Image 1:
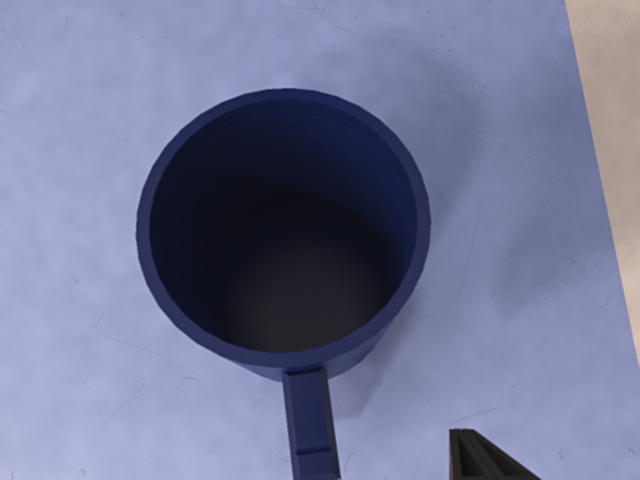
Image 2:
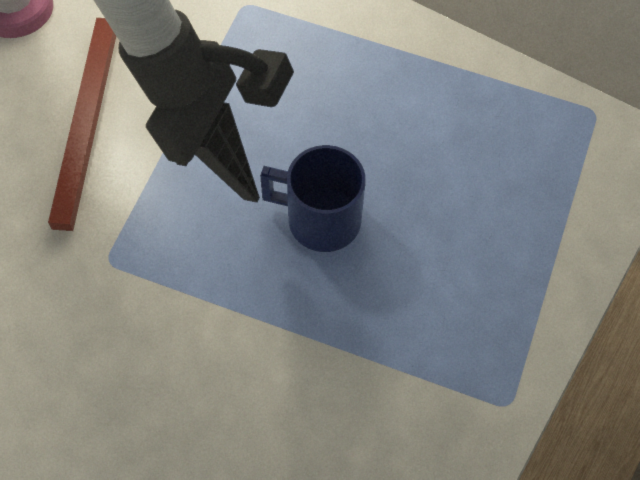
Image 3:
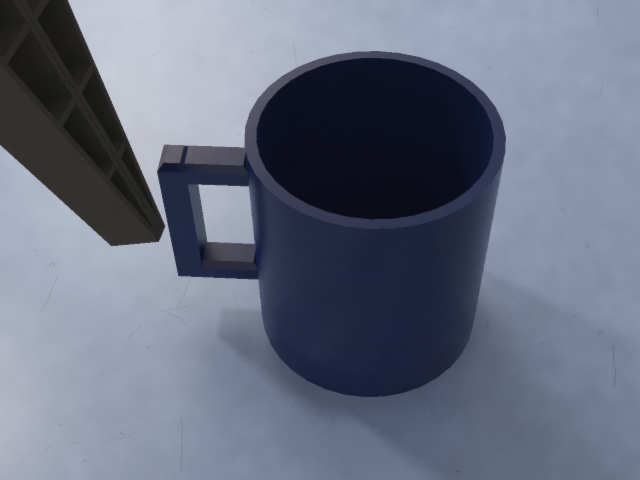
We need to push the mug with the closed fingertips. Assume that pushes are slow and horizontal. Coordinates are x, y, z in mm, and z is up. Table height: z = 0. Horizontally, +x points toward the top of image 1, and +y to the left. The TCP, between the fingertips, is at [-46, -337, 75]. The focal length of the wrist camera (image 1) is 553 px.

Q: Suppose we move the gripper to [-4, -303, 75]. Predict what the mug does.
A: It slides along with almost no turn.

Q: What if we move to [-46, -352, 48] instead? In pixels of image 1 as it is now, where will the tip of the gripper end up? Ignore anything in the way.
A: [491, 452]

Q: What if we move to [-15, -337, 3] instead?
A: [413, 356]
